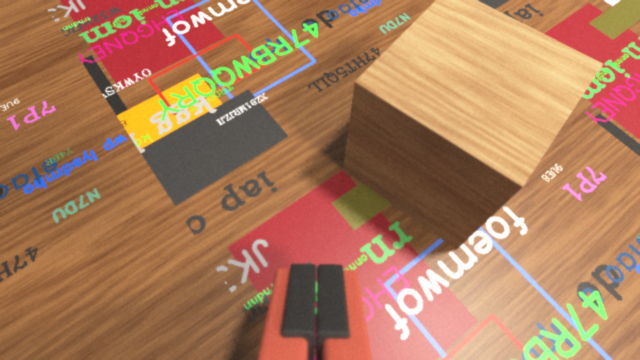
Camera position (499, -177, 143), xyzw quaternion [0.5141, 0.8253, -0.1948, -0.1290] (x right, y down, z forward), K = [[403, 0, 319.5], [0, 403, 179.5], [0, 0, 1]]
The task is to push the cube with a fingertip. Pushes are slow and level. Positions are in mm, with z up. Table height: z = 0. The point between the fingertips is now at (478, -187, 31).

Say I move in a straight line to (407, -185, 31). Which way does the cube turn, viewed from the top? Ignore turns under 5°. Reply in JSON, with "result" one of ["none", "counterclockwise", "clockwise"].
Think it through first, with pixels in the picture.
The push goes from (316, 290) to (412, 106).
In the picture, it goes mostly up.
The center of mass is at (453, 124). Projected to the push's height, it's at (457, 117).
The push's line passes left of the center of mass.
Pushing up, left of the center of mass, turns it clockwise.
Answer: {"result": "clockwise"}
